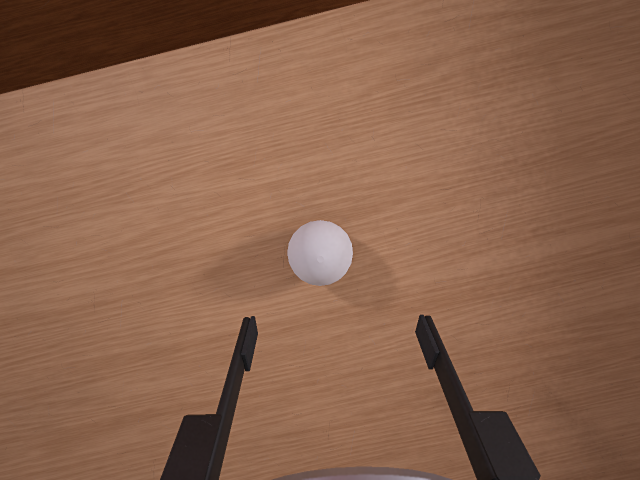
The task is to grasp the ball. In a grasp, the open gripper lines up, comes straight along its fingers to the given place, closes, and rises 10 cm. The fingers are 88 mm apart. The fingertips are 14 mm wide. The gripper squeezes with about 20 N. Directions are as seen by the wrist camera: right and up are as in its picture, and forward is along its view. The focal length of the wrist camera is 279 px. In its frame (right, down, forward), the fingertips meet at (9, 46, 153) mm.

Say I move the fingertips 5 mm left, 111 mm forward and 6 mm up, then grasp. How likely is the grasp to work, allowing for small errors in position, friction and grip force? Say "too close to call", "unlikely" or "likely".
unlikely
